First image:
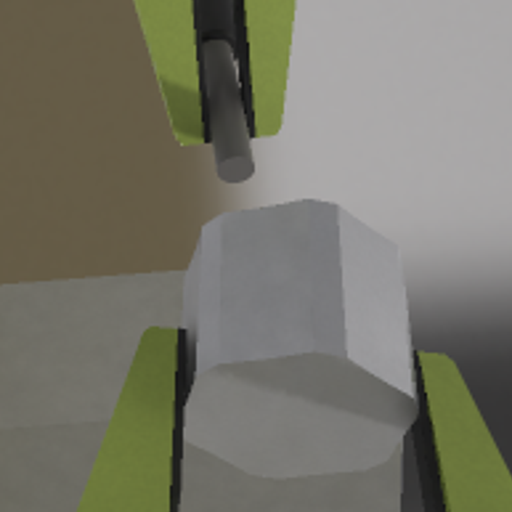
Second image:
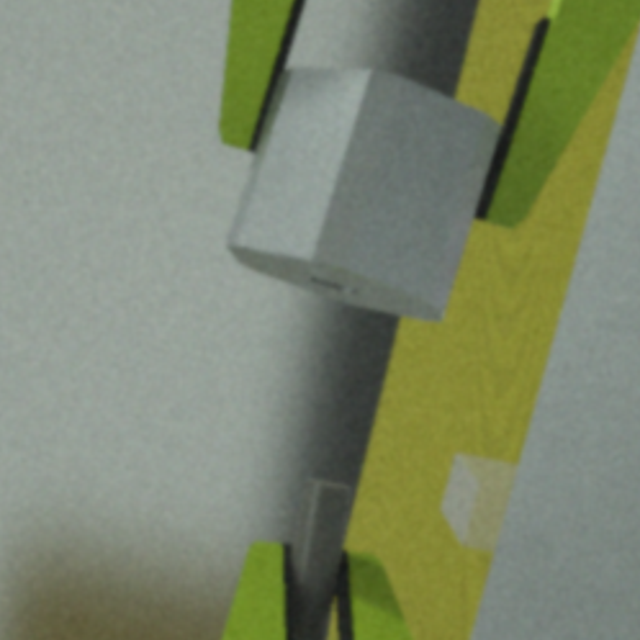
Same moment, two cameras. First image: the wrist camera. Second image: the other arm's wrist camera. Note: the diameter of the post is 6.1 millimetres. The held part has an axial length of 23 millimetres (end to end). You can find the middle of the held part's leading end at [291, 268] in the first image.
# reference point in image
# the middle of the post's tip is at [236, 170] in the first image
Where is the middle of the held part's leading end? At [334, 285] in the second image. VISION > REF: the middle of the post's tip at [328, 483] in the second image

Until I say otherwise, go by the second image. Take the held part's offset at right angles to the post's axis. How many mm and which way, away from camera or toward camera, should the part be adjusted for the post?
7 mm away from the camera.

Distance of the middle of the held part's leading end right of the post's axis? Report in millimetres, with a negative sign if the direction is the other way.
-3

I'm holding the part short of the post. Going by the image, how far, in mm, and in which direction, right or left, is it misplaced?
3 mm, left

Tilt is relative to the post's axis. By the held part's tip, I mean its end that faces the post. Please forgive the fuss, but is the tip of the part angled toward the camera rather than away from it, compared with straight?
Yes

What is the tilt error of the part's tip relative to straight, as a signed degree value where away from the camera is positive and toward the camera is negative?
-2°

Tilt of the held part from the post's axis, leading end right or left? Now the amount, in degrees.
left, 8 degrees
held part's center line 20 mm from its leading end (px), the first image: [294, 395]
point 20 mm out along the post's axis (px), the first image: [254, 270]
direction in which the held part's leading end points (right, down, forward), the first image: [0.08, -0.69, 0.72]
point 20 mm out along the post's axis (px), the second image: [352, 333]
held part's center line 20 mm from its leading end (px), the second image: [381, 137]
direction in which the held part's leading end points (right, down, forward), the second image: [-0.31, 0.95, -0.07]
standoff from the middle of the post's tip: 25 mm
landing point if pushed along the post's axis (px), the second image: [303, 483]
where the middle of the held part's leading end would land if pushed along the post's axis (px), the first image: [264, 138]
